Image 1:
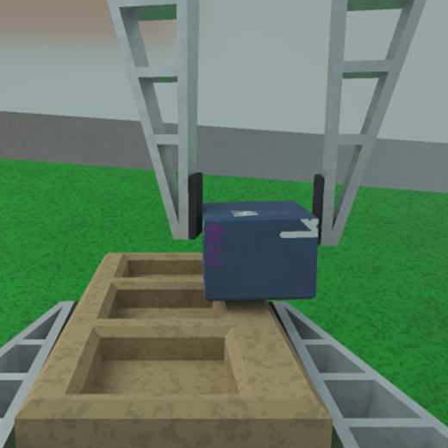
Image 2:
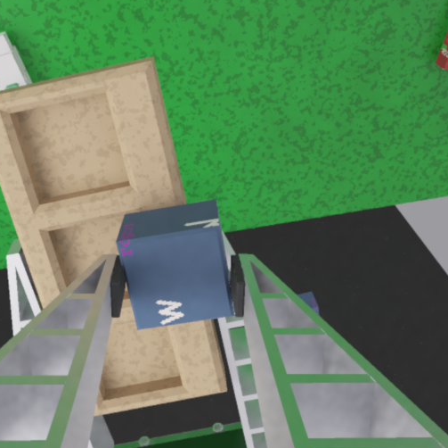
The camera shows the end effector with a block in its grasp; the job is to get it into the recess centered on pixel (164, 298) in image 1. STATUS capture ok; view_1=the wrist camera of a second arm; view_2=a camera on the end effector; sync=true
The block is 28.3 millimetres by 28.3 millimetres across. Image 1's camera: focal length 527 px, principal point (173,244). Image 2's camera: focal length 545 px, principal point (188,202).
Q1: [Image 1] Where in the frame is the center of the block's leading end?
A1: (254,285)
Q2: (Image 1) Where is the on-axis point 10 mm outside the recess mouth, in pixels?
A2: (164,263)
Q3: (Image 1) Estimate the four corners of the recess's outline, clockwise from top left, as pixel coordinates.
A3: (117,283), (212,283), (221,316), (105,316)
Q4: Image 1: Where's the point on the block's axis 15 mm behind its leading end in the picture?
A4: (254,233)
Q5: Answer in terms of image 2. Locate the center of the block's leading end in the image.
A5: (178,247)
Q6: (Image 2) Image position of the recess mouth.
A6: (103,265)
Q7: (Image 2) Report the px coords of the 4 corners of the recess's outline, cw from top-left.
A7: (46,233), (137,214), (158,295), (72,312)
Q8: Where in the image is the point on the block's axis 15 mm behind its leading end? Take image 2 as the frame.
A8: (177,269)
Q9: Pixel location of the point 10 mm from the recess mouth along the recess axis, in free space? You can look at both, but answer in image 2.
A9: (99,280)
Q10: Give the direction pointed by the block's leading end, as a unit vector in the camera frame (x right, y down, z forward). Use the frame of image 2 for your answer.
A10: [0.01, -0.35, 0.94]
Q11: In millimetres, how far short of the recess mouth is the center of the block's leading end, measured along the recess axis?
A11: 3 mm
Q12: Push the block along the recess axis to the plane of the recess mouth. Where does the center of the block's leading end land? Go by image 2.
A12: (178,243)
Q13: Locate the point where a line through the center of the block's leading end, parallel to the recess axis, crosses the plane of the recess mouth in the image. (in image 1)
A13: (253,295)
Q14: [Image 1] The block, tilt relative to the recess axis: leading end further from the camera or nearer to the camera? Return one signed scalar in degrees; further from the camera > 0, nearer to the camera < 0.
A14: 0
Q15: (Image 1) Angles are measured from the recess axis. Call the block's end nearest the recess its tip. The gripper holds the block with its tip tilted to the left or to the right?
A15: The tip is tilted to the right.
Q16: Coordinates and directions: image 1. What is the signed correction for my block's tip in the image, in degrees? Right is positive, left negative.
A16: -2°
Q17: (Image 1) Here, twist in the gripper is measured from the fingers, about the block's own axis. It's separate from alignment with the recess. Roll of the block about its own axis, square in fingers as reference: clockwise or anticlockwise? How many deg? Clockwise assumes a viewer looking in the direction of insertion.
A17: anticlockwise, 11°
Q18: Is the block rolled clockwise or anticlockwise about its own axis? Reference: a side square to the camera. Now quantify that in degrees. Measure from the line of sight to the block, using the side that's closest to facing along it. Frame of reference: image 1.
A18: anticlockwise, 7°
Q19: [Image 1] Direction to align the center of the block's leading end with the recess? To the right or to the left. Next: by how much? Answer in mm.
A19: left, 25 mm
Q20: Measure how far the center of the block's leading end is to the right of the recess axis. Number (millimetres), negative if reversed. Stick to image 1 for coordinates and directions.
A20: +25
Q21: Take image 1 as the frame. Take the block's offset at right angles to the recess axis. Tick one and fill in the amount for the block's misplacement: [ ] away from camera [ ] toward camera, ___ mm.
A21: Away from camera, 4 mm
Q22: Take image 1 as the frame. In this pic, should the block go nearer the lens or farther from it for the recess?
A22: Nearer
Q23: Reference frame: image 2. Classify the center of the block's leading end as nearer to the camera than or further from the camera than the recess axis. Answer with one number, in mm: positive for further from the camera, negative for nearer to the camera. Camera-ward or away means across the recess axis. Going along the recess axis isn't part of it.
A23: -11
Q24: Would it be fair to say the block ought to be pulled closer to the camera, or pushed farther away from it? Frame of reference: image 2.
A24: pushed
